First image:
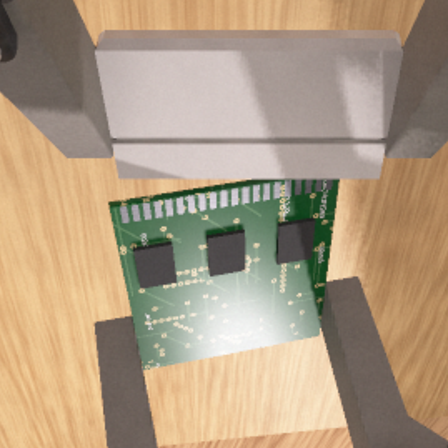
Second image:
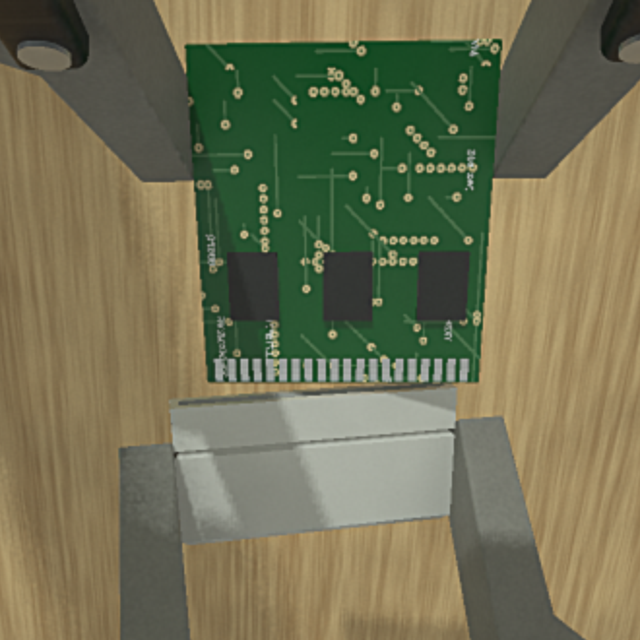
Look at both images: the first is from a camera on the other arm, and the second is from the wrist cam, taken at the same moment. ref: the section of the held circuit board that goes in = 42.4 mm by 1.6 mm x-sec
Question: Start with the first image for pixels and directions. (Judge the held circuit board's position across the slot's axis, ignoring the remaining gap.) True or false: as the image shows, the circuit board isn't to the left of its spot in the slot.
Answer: False
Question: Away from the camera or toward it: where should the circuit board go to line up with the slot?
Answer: Away from it
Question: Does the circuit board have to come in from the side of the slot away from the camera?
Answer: No
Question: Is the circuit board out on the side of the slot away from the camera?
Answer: No
